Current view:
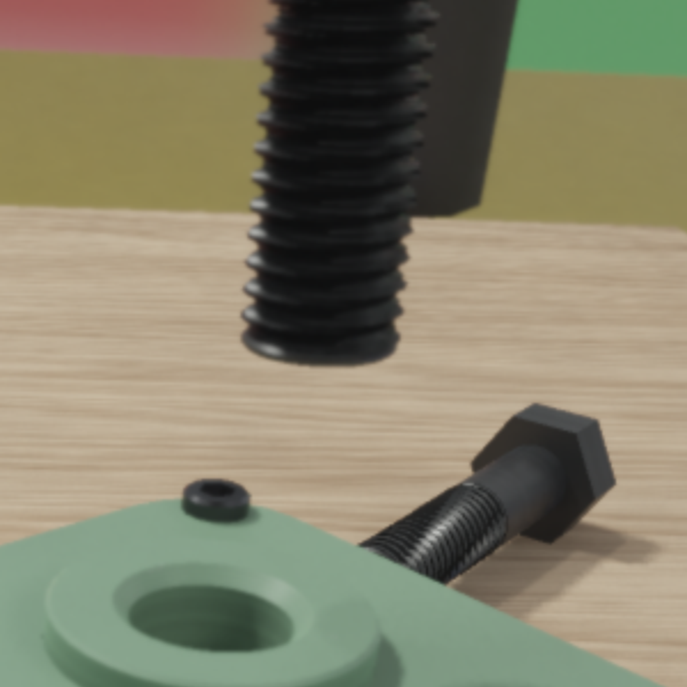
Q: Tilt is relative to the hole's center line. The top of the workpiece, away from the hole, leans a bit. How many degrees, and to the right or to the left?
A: 2.3° to the left
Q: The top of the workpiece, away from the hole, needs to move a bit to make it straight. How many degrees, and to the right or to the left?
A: 2.3° to the right
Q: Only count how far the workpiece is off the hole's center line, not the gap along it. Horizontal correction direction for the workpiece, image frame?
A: left
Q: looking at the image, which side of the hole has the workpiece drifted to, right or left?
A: right
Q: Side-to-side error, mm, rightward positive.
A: 6 mm
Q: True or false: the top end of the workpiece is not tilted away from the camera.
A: False
